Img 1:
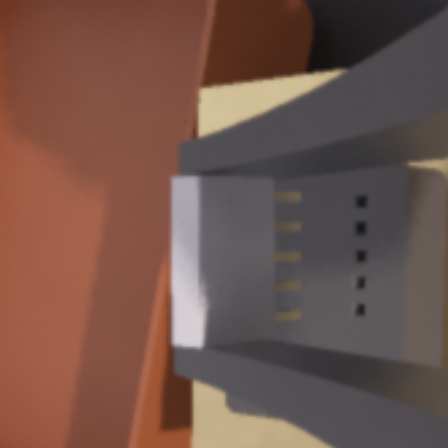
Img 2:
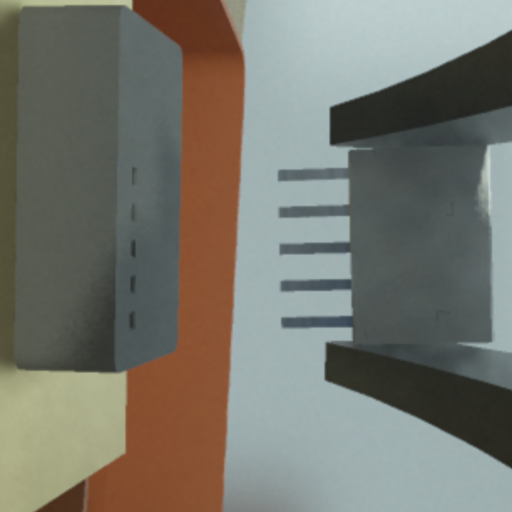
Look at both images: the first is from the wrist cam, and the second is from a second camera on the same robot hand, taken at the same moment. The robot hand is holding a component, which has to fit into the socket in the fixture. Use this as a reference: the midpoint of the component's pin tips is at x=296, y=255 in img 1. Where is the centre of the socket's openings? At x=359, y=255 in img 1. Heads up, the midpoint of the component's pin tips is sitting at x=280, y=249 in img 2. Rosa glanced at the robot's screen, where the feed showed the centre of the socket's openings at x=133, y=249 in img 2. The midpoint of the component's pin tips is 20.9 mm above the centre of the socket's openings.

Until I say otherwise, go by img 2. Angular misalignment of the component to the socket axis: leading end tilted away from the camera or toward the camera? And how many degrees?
0°
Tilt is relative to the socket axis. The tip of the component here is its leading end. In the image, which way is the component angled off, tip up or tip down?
Tip down
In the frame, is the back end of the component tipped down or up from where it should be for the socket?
up
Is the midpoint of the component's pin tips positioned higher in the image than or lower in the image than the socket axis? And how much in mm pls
0 mm
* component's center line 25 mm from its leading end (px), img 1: x=200, y=260
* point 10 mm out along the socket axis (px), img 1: x=328, y=254
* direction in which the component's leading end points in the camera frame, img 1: [0.72, -0.05, 0.70]
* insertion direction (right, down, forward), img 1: [0.72, 0.00, 0.70]
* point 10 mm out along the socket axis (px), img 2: x=203, y=250
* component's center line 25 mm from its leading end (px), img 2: x=464, y=244
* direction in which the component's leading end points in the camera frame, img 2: [-0.99, 0.02, 0.15]
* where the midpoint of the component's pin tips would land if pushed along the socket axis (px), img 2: x=131, y=246
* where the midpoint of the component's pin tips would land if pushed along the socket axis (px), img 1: x=363, y=257
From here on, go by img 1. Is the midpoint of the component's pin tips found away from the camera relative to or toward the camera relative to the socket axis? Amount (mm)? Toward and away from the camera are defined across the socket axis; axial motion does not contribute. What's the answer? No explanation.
toward, 1 mm
